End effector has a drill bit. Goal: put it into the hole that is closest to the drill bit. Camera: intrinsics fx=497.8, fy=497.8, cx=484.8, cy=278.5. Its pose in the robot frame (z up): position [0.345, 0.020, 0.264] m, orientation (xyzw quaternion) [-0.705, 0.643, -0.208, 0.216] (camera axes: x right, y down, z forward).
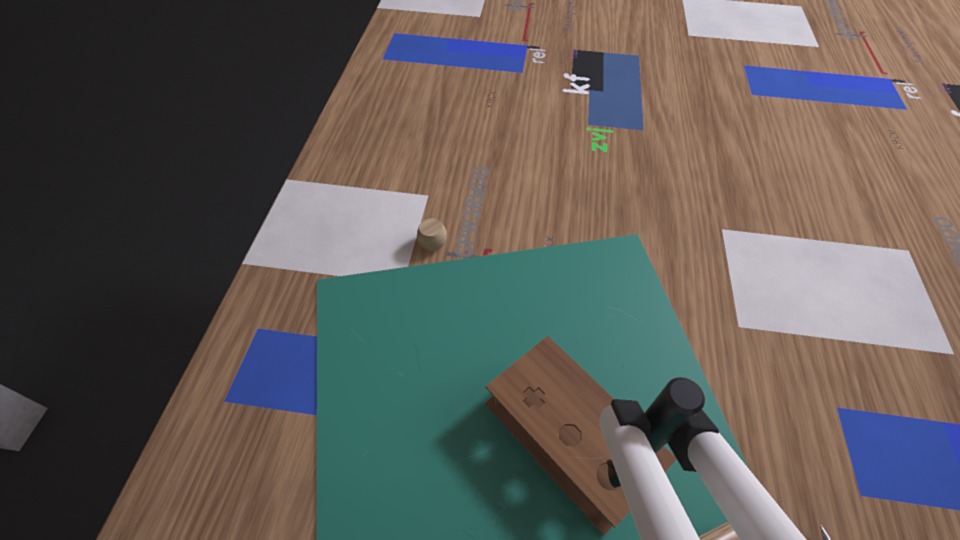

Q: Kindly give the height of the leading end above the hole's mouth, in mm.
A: 15.1 mm

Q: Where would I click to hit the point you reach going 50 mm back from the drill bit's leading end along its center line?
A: [646, 438]

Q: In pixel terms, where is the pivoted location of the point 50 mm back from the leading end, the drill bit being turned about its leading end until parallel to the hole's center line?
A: [646, 438]

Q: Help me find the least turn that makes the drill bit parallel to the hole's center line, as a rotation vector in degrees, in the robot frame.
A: [0, 0, 0]

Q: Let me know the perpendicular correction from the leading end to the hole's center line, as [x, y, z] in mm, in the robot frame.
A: [2.9, -1.8, 0.0]

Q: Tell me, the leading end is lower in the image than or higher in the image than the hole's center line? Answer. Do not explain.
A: lower

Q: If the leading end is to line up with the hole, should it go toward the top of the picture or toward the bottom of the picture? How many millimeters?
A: up, 2.8 mm

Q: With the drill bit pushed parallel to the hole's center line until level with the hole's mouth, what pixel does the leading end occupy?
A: [606, 482]

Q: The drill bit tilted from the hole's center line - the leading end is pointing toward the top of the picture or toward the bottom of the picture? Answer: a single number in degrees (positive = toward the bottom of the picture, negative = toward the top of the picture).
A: 0

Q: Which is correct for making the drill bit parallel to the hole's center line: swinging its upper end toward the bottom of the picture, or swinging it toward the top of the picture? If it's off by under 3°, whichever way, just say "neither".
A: neither

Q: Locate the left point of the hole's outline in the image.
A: [596, 476]

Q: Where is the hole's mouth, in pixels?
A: [610, 476]

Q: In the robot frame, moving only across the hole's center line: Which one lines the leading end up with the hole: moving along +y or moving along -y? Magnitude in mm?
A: -y, 1.8 mm

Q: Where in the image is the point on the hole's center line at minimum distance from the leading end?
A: [617, 467]
